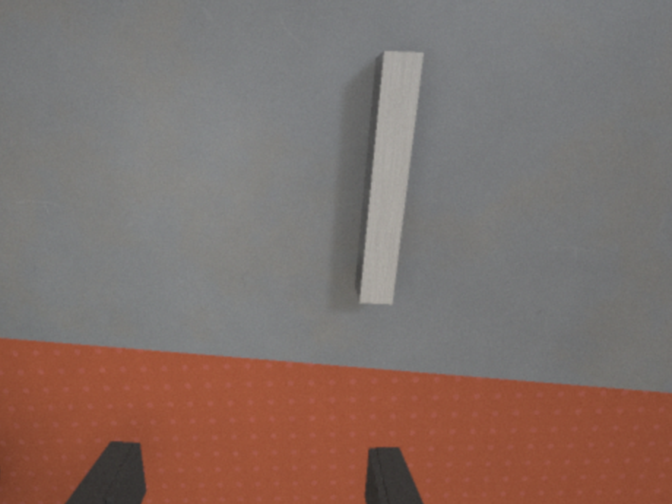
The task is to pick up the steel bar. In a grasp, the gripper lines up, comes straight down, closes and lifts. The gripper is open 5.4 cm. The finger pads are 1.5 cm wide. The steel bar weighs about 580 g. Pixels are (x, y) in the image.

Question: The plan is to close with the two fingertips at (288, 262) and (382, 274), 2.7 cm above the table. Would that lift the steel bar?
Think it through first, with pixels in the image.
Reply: Way in: a finger hits the steel bar at (385, 263).
Answer: No.
